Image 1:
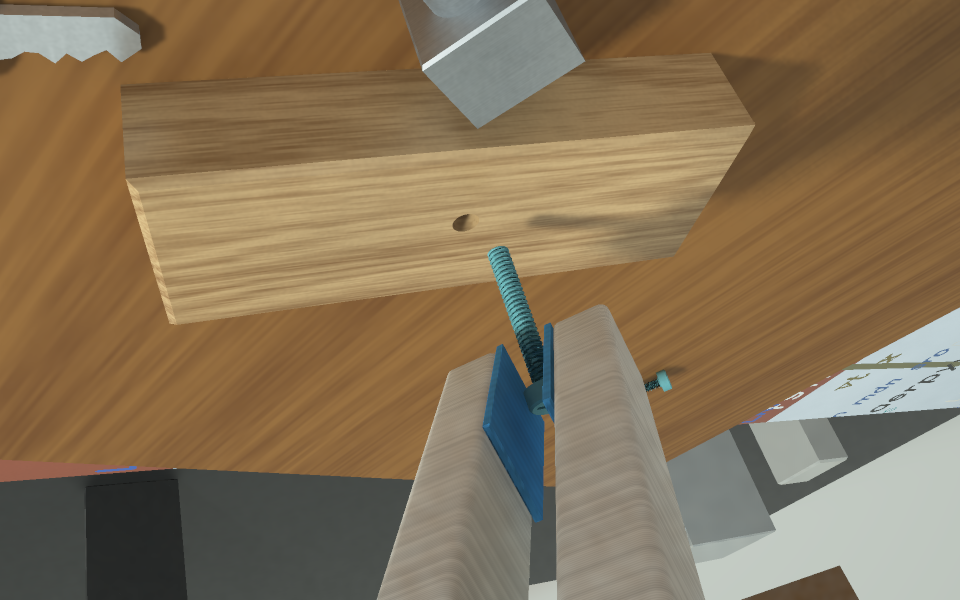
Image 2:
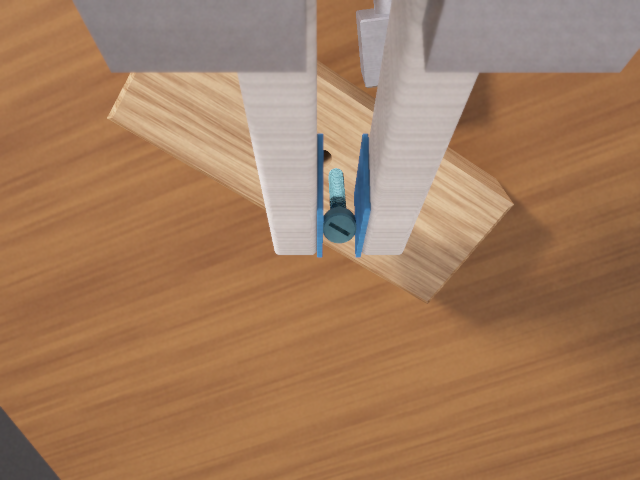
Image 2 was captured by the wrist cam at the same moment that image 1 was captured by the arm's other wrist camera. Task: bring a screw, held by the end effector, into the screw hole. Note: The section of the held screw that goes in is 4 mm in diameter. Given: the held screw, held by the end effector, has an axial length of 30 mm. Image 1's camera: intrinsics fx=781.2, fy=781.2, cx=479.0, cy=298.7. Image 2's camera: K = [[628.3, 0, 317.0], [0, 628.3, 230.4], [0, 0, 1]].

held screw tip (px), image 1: (497, 251)
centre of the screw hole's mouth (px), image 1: (465, 222)
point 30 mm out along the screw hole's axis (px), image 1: (513, 366)
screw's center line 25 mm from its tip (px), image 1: (542, 375)
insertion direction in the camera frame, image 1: [-0.27, -0.83, 0.50]
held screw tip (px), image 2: (336, 174)
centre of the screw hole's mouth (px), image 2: (322, 158)
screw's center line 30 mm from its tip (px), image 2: (339, 228)
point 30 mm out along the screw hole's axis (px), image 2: (323, 203)
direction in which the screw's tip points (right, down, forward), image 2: [0.00, -0.47, 0.88]
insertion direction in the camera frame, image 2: [0.00, -0.44, 0.90]
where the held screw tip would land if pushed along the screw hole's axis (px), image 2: (335, 164)
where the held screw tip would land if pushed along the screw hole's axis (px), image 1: (486, 219)
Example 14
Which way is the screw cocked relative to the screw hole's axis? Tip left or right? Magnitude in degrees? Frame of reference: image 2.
right, 0.2 degrees
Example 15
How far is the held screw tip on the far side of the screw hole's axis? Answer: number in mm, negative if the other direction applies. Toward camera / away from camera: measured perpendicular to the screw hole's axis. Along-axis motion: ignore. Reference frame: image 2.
+2.0
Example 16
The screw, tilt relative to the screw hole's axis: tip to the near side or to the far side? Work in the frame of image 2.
near side
